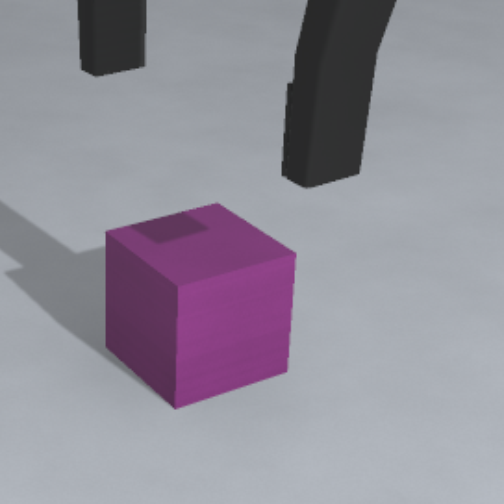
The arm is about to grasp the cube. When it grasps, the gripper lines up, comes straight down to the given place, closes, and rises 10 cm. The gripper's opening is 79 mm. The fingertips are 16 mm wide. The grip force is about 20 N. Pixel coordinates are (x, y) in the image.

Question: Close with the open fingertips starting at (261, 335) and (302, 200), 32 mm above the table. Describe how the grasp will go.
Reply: It slips out as the fingers close.
